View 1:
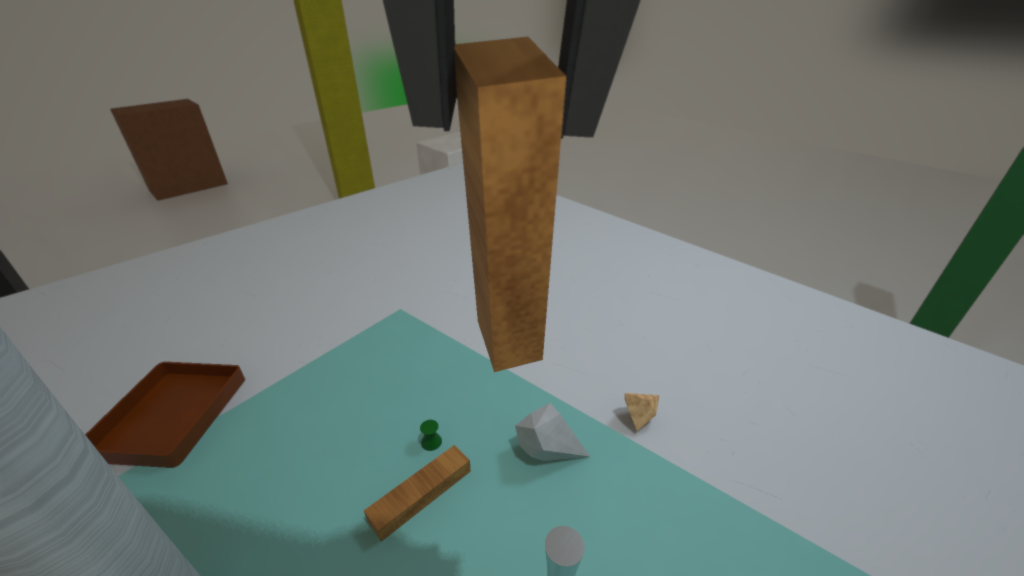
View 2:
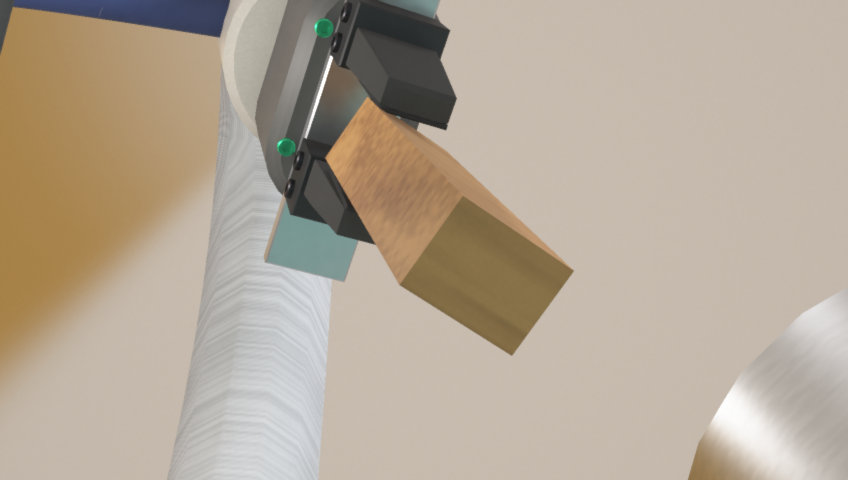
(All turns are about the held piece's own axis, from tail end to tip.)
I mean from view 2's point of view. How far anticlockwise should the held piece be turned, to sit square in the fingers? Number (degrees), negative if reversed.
+17
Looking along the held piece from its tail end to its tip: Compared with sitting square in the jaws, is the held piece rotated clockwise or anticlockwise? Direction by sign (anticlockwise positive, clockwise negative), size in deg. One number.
+17
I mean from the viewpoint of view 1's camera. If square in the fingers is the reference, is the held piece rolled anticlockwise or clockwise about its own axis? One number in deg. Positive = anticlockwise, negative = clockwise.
+17
